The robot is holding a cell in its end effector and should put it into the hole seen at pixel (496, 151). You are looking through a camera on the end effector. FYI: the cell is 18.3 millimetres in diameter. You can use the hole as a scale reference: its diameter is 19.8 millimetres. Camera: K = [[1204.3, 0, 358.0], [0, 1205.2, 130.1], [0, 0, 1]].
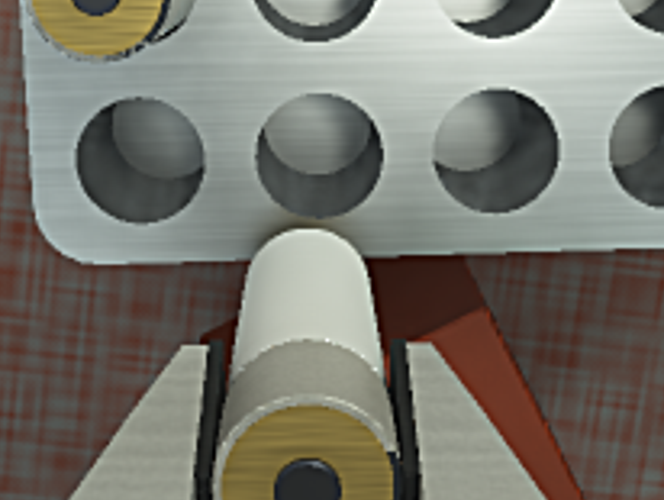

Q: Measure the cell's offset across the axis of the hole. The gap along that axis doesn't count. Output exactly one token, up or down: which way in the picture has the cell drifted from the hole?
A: down
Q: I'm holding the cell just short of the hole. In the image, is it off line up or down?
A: down
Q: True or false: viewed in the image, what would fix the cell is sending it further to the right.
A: True
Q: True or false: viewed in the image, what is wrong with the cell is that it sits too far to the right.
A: False
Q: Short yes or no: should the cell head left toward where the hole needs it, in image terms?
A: No
